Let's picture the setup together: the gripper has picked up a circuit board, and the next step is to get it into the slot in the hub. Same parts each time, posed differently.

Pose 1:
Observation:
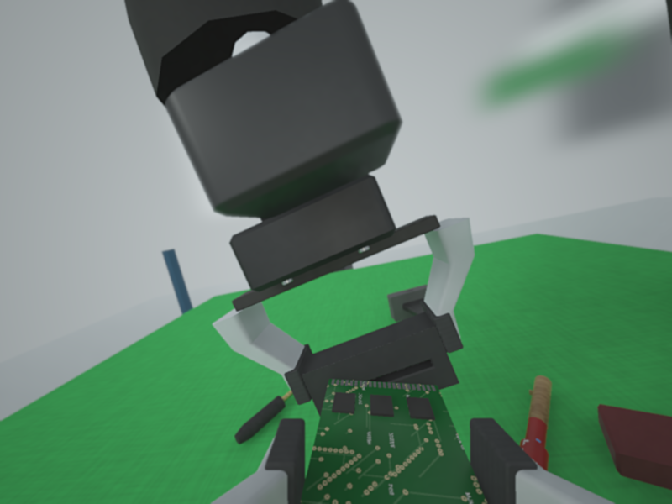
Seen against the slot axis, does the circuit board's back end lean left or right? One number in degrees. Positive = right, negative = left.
-1

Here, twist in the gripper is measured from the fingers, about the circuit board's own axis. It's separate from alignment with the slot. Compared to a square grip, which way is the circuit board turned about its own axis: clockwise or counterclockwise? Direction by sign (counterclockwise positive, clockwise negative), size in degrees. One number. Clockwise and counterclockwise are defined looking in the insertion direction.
1

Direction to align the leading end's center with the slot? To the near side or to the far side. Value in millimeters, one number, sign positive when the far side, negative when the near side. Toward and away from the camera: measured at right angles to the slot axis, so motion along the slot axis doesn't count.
0

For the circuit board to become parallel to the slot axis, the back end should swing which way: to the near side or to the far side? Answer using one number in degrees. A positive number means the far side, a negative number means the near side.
-2

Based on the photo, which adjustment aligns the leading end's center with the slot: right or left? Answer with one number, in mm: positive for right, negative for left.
-1

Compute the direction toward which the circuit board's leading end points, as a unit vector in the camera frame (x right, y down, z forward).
[0.12, -0.12, 0.98]

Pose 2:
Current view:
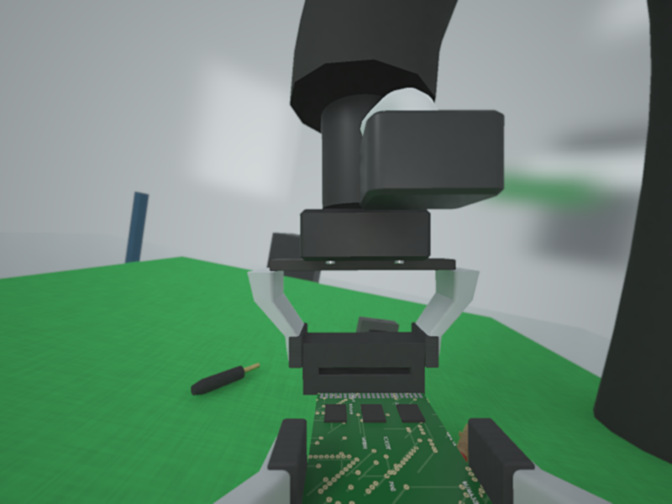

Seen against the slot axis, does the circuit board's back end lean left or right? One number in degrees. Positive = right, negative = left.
0

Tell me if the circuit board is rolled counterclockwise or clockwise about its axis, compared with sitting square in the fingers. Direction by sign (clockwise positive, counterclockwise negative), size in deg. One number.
0

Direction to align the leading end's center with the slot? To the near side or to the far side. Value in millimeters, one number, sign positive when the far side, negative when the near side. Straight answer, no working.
0

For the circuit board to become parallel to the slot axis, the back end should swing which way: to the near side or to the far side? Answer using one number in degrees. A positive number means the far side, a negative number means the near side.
0

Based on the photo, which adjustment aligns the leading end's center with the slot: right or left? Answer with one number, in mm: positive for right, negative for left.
0

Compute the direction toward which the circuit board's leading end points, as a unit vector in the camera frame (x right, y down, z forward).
[0.00, 0.01, 1.00]

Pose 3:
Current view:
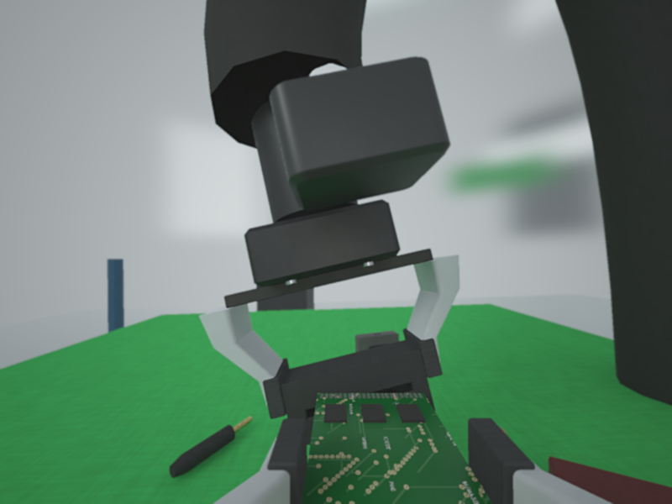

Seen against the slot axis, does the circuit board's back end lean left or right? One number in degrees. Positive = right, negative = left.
-3

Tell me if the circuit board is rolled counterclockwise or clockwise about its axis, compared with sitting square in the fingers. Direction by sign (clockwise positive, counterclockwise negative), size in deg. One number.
0

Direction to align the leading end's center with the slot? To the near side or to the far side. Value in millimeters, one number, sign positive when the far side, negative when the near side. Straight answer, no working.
2

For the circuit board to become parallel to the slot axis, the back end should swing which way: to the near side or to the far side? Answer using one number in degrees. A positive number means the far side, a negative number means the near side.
-4

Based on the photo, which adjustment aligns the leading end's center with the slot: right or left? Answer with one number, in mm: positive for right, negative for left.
-5

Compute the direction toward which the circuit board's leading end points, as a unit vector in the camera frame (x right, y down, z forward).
[0.00, 0.01, 1.00]

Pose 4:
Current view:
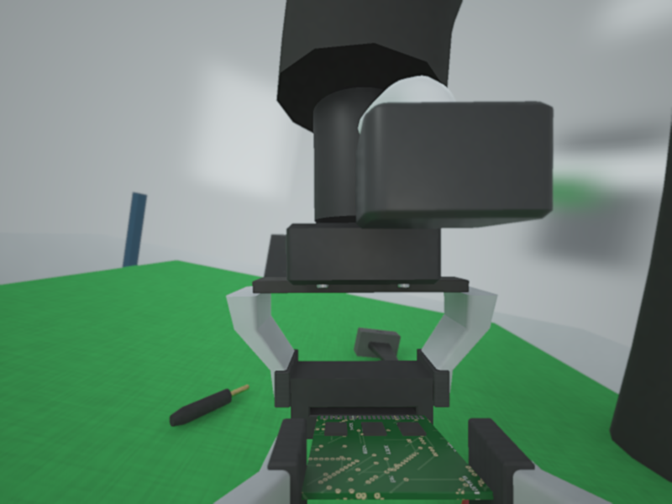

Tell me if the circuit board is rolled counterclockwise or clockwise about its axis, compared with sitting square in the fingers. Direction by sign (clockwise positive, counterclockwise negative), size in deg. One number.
0

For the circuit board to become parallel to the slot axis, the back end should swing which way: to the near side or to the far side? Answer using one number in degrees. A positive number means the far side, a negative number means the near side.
14

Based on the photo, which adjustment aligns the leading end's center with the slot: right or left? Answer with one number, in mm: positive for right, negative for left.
-3

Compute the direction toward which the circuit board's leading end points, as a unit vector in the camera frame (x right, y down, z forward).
[0.01, 0.25, 0.97]

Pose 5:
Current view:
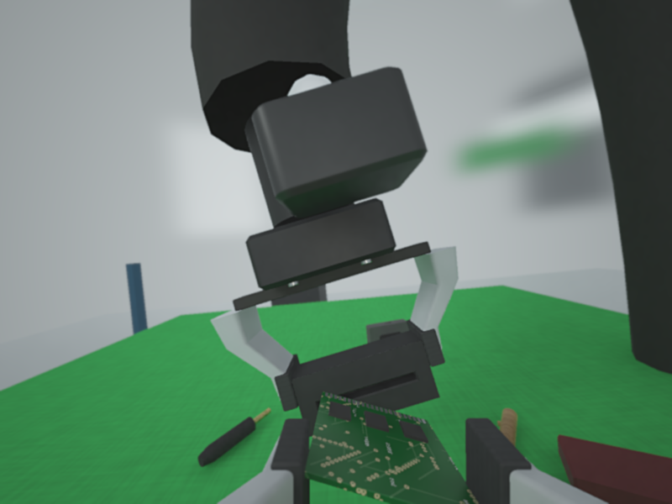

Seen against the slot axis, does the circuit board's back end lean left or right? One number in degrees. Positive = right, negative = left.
0

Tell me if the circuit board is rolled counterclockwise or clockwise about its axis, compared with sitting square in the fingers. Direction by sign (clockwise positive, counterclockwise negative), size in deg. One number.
14

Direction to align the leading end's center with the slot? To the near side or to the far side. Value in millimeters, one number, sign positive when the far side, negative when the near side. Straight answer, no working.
-4

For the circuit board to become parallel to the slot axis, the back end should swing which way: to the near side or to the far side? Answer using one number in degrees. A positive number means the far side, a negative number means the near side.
5

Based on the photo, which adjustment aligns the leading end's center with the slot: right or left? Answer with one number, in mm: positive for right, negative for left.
-1

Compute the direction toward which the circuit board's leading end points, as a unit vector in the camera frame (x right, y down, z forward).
[0.04, 0.15, 0.99]

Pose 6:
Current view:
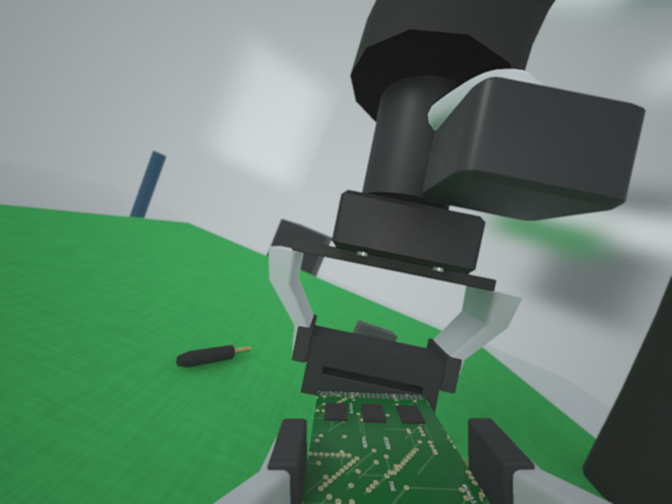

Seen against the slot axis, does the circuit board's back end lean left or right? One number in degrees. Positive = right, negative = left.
0

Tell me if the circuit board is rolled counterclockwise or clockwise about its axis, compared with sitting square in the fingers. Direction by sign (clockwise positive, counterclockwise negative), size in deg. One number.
2

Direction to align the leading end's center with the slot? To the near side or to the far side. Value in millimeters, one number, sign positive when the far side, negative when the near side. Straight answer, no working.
-1

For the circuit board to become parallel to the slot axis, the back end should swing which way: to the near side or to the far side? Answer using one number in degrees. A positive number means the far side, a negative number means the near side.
0

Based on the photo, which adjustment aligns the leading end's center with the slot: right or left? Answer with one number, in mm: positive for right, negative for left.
3

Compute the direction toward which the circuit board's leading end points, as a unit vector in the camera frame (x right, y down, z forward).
[0.00, 0.01, 1.00]

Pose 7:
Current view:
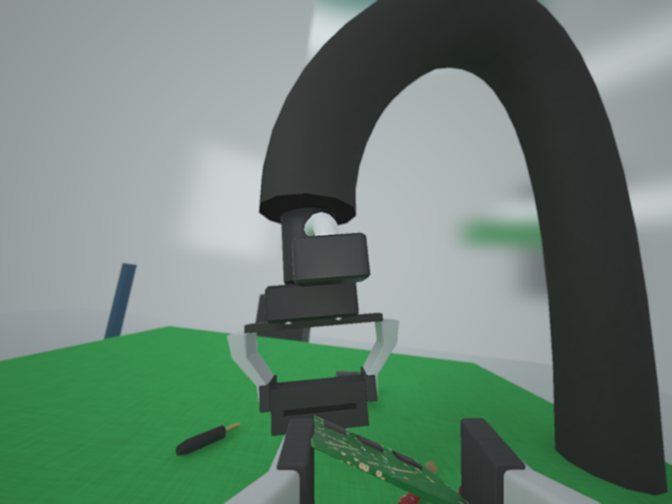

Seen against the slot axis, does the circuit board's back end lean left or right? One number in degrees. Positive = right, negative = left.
3

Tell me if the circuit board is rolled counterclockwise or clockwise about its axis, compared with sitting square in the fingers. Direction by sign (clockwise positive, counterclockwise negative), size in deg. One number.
21

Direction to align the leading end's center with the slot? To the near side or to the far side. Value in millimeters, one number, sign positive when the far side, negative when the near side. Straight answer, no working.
9

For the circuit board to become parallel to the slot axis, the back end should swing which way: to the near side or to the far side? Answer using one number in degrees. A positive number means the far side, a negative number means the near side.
13

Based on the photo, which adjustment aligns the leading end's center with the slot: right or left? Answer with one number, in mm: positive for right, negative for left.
-22

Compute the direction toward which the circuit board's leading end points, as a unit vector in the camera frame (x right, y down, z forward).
[-0.06, 0.45, 0.89]

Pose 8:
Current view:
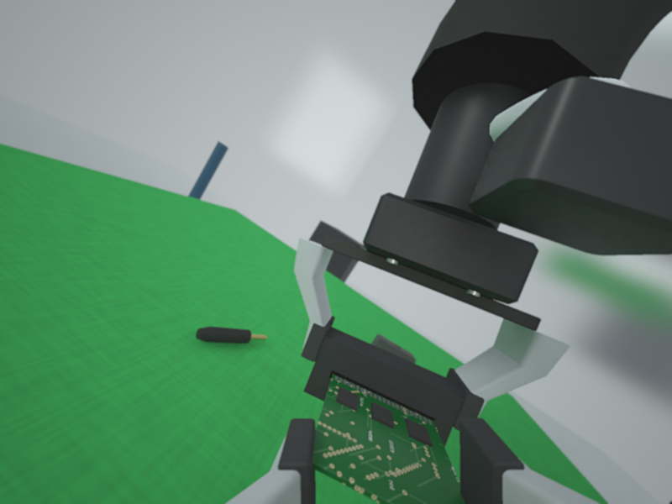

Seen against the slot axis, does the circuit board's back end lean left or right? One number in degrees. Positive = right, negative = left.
1

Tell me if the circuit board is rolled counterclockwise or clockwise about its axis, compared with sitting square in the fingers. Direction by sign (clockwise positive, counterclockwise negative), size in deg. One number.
22

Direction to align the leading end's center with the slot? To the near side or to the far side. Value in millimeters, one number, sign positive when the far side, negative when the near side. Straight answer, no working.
0

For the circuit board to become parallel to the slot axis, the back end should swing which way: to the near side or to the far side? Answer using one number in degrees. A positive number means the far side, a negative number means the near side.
0

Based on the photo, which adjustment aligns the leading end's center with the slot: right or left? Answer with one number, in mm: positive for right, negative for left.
0

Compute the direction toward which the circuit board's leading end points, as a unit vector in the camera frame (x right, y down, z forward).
[0.12, 0.05, 0.99]
